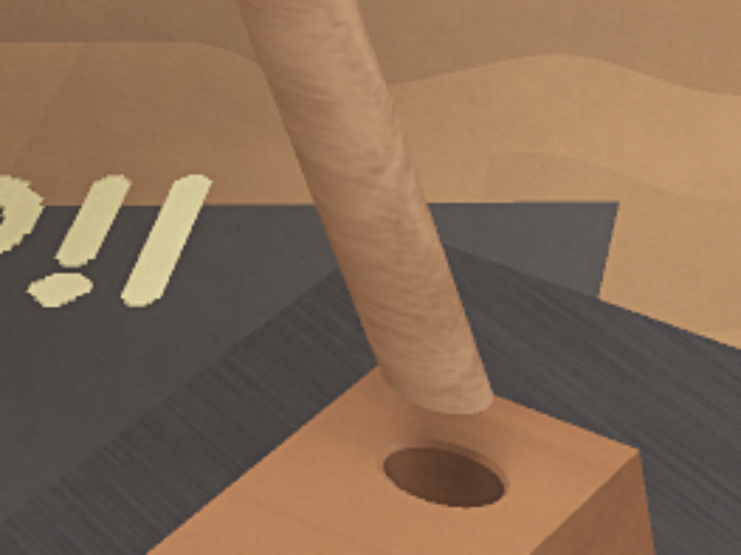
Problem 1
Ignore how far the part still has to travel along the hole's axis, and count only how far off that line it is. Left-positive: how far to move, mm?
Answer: 1.2 mm

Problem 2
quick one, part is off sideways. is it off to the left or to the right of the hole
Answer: to the right

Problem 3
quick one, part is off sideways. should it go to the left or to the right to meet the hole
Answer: to the left

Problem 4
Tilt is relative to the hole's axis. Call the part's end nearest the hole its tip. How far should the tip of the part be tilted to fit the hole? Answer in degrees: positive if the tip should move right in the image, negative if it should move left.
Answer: -5.7°

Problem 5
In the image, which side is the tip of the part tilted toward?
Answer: Right

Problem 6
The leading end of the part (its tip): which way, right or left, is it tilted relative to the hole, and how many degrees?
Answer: Right, 5.7°

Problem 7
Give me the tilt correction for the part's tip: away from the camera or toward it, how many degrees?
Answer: Toward the camera, 5.5°

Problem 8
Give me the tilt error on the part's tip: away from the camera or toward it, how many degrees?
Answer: Away from the camera, 5.5°

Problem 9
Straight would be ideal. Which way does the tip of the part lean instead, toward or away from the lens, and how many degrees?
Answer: Away from the lens, 5.5°

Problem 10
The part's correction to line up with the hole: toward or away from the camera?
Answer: Away

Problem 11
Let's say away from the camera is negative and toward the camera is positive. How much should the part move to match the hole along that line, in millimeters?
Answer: -1.2 mm

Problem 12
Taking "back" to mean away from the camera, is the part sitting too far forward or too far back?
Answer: too far forward
